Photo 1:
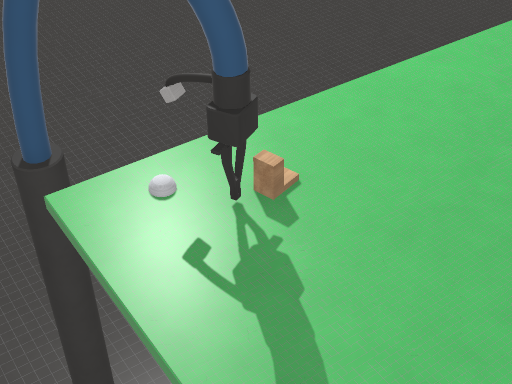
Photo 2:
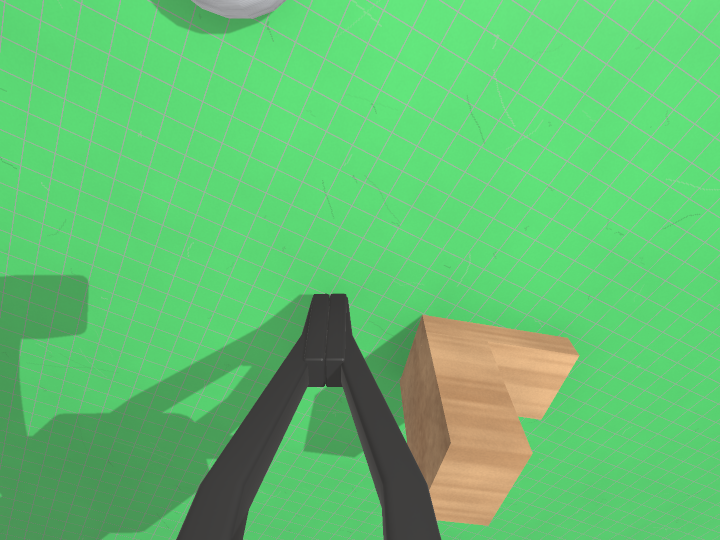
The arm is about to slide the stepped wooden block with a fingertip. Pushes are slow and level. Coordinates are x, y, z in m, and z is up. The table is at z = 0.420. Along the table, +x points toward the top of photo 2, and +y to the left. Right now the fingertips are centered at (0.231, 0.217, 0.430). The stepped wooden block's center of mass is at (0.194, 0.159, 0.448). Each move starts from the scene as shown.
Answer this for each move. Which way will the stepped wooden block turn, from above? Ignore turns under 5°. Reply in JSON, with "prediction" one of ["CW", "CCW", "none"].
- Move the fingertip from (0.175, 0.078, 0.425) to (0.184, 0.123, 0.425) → {"prediction": "none"}
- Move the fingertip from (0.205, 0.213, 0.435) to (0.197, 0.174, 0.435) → {"prediction": "none"}
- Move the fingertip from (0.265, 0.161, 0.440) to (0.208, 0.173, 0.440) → {"prediction": "CCW"}
